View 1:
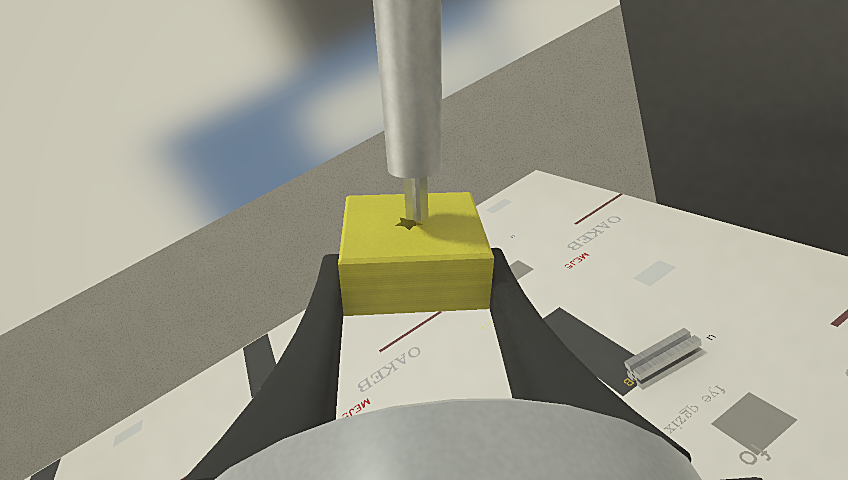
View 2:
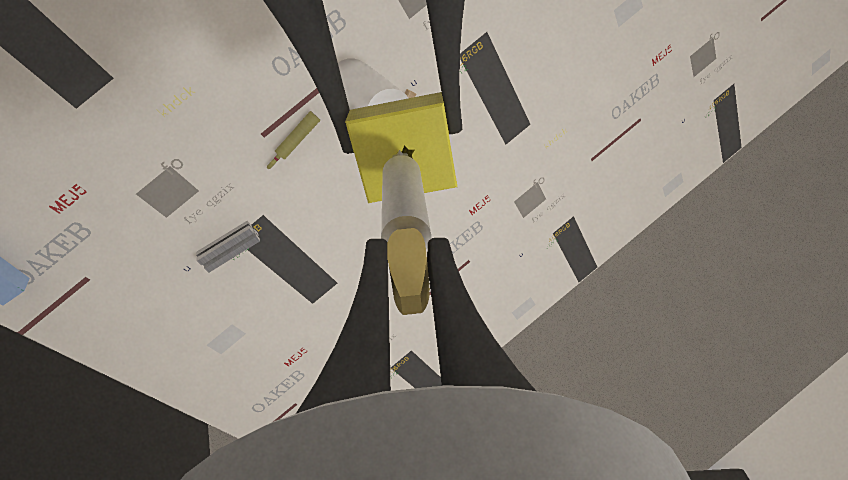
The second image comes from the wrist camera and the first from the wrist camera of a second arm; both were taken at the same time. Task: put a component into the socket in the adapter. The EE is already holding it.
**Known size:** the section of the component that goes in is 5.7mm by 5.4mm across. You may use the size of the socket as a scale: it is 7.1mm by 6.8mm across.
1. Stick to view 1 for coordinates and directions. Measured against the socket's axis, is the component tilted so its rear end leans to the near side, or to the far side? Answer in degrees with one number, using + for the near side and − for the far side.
-5.2
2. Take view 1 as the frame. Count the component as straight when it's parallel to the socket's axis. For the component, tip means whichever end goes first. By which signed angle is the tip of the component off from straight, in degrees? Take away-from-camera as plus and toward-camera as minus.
-5.2°
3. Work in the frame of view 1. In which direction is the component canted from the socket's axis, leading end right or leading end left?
Right
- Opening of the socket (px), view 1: (408, 222)
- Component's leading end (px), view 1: (417, 217)
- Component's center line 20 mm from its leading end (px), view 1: (413, 139)
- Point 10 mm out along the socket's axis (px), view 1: (408, 187)
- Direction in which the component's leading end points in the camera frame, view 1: [0.03, 0.89, 0.46]
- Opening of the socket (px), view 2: (406, 154)
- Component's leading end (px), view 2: (400, 156)
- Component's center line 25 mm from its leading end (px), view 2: (402, 190)
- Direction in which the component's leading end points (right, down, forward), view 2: [-0.08, -0.58, 0.81]
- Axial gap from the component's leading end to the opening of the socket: 1.4 mm
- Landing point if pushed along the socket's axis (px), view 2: (400, 155)
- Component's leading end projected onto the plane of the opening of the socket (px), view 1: (417, 222)
